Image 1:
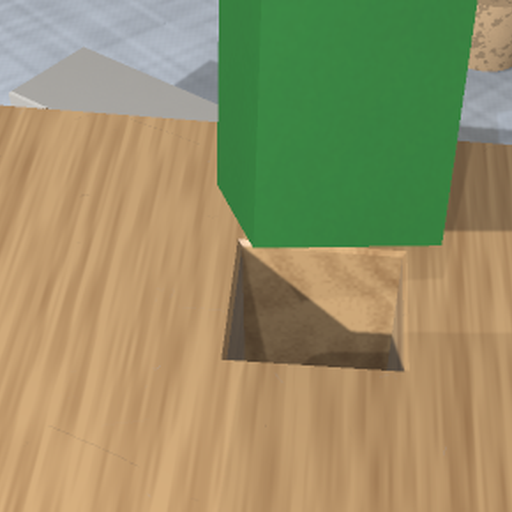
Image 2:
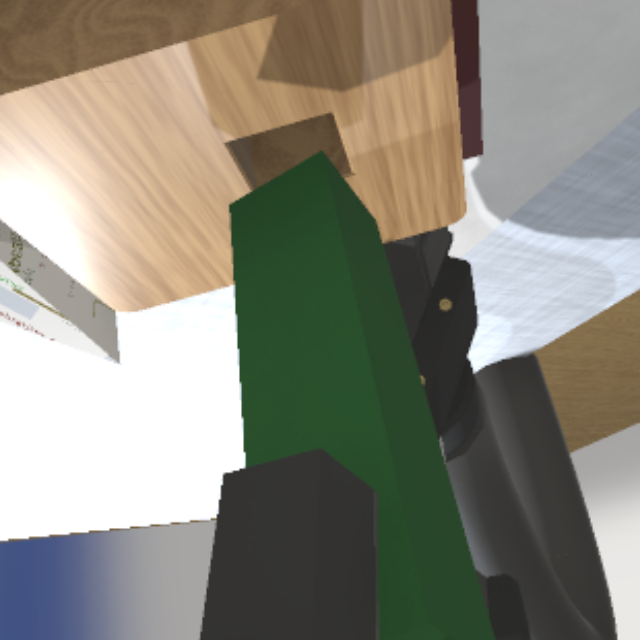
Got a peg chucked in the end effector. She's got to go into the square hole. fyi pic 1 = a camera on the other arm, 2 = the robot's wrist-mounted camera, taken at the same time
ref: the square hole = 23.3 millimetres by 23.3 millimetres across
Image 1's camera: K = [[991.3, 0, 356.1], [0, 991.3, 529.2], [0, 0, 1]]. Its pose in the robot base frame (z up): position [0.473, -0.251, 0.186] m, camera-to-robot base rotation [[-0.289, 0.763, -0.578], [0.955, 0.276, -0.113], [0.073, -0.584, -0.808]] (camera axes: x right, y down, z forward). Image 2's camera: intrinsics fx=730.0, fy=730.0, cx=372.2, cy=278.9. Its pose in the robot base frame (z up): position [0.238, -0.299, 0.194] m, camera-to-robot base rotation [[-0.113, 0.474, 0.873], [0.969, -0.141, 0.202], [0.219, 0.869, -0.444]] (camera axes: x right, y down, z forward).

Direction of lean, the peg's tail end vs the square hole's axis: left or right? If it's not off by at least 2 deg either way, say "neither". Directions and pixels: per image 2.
neither
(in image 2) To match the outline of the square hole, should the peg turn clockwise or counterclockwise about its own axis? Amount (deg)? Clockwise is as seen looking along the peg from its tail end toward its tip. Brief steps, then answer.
Across its tip, its midline runs from [261, 237] to [350, 187]
Matched to the square hole, that would run from [254, 227] to [356, 197]
So it's rolled about 16° counterclockwise
Answer: 16 deg clockwise
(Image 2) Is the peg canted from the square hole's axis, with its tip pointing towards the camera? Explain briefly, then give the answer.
If it were straight, the peg would be seen about 57° from end-on
It's seen about 39° from end-on
Its tail end leans 57 - 39 = 18° towards the camera, so its tip points away from the camera
Answer: no
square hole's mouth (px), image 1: [319, 302]
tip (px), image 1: [324, 213]
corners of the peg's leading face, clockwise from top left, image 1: [216, 184], [383, 185], [441, 245], [253, 248]
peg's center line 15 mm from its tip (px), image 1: [333, 86]
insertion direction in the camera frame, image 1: [-0.07, 0.58, 0.81]
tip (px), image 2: [305, 212]
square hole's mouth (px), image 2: [293, 159]
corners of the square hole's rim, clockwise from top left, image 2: [227, 143], [332, 113], [352, 174], [259, 200]
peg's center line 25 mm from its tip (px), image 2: [319, 293]
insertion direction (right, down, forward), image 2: [-0.22, -0.87, 0.44]
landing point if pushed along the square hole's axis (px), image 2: [293, 159]
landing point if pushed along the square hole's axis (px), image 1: [319, 302]
